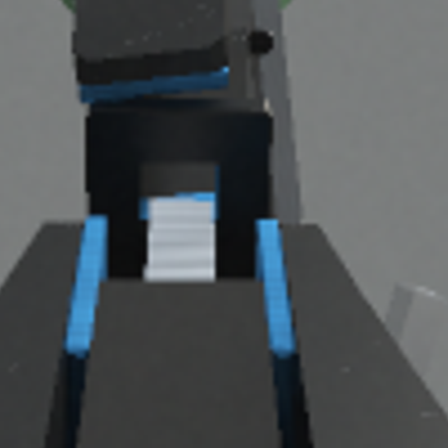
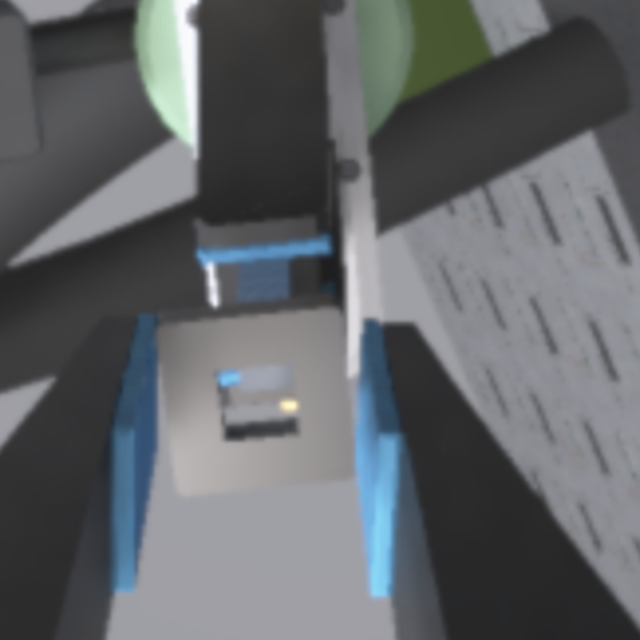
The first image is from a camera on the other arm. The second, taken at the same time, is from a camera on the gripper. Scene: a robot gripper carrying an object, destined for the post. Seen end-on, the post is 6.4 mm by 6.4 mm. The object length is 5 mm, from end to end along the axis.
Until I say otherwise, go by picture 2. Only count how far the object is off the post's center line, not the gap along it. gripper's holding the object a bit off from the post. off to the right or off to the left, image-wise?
to the left
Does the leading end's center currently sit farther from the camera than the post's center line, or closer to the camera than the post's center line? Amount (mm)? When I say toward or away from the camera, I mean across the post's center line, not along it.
0.3 mm closer
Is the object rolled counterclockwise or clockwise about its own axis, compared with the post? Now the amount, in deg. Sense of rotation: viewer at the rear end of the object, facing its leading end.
0.0 degrees
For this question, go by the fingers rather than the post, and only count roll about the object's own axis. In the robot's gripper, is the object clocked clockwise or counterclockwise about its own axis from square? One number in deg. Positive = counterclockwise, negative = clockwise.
7.5
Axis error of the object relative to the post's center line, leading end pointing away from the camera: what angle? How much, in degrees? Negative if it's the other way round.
0.1
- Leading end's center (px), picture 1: (178, 199)
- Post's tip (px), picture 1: (181, 229)
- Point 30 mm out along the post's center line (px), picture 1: (182, 142)
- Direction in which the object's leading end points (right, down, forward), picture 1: [0.03, 0.29, -0.96]
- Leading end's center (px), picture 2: (258, 386)
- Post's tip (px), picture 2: (265, 363)
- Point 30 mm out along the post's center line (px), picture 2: (262, 480)
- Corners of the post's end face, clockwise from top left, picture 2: (234, 339), (290, 334), (295, 386), (240, 392)
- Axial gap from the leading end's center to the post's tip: 7.5 mm
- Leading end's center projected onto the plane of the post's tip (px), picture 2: (259, 360)
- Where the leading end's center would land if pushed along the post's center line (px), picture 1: (178, 223)
